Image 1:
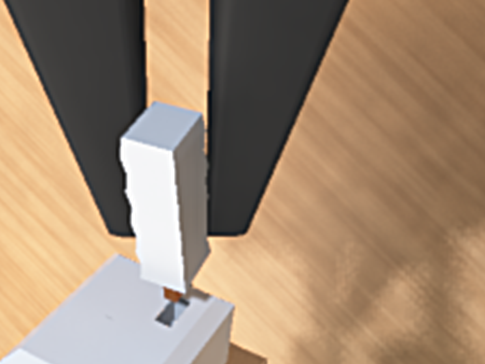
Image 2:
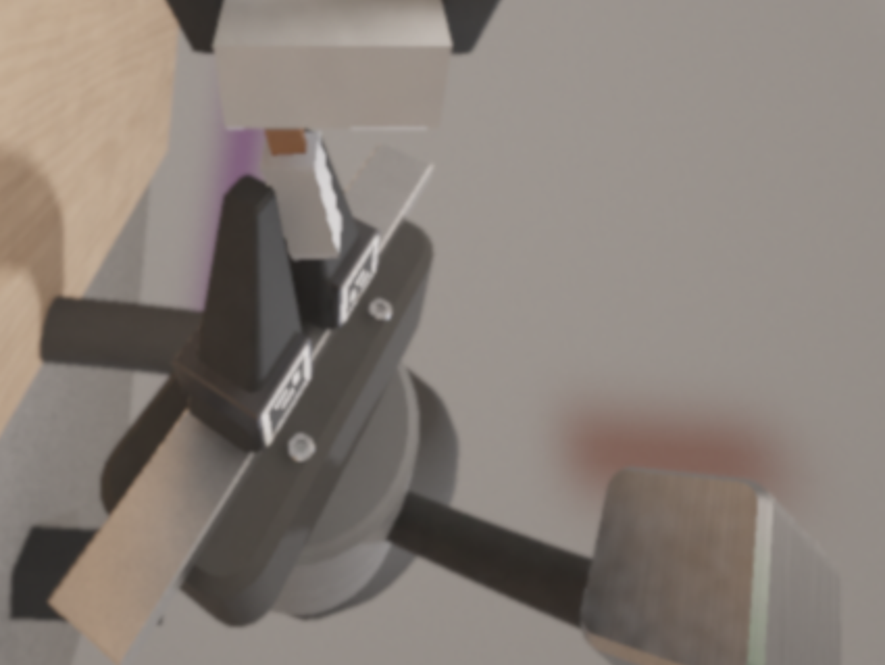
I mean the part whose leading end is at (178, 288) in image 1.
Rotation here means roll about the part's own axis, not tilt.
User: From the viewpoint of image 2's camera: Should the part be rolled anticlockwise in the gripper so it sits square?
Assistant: No
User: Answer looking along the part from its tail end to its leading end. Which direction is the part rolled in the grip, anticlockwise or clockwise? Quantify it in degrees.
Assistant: Clockwise, 27°
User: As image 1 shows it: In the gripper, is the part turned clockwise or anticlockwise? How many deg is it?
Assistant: Clockwise, 27°
